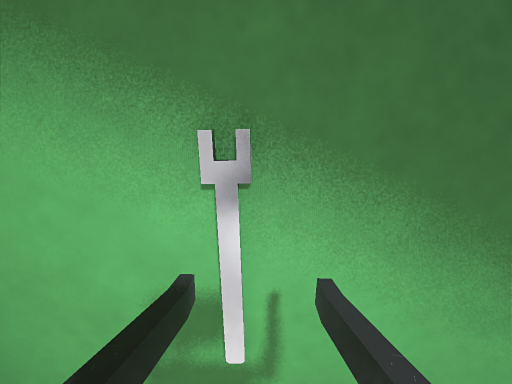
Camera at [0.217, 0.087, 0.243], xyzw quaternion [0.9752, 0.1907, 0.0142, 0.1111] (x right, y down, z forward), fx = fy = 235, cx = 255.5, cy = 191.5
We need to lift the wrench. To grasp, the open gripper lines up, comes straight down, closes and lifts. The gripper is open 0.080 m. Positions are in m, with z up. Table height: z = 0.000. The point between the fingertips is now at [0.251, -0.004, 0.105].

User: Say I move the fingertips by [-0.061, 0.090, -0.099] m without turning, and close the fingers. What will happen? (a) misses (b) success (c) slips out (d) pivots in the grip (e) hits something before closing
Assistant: d
